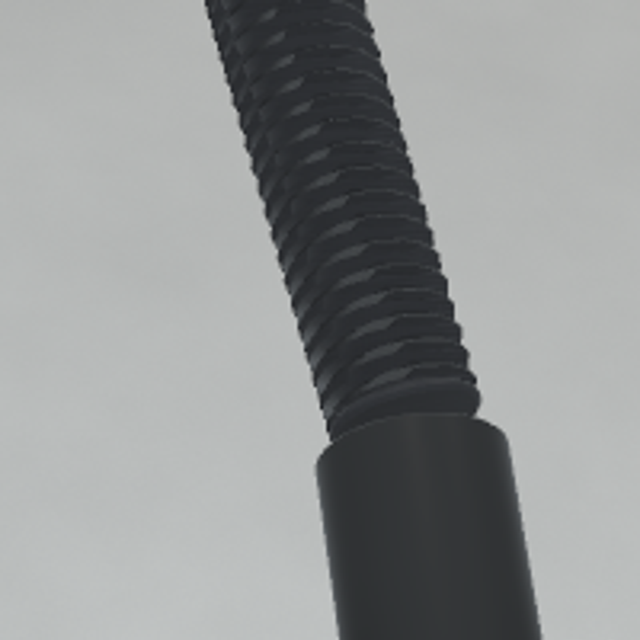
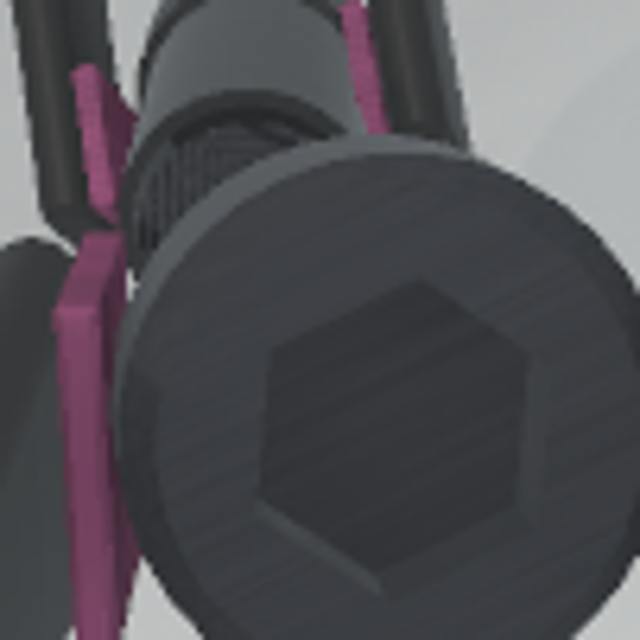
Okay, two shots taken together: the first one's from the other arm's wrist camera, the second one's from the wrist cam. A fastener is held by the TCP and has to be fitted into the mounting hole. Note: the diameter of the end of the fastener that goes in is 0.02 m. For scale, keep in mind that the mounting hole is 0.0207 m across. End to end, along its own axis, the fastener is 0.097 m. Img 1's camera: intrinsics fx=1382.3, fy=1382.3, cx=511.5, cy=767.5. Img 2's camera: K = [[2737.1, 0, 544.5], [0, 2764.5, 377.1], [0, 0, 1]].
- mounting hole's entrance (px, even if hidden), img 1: (412,457)
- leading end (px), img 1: (407,424)
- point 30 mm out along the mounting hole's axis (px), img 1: (378,237)
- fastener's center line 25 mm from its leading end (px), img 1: (353,238)
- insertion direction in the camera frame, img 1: [0.16, 0.97, -0.20]
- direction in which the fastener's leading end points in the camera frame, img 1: [0.28, 0.95, -0.12]
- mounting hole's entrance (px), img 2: (249,220)
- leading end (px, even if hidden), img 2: (249,232)
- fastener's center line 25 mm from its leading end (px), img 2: (276,269)
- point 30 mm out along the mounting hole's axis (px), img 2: (245,305)
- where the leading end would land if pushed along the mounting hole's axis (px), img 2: (249,220)
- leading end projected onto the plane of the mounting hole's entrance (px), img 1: (412,457)
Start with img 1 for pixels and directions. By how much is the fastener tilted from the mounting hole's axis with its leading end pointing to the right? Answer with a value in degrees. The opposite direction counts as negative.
7
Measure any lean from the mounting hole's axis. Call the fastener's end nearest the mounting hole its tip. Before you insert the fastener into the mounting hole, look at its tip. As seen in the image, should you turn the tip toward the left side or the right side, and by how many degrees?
The left side, 7 degrees
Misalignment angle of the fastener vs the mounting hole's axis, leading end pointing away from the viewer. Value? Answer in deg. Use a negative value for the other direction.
5
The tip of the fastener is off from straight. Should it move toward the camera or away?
toward
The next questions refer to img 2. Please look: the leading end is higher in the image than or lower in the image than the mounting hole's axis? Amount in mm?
0.1 mm lower
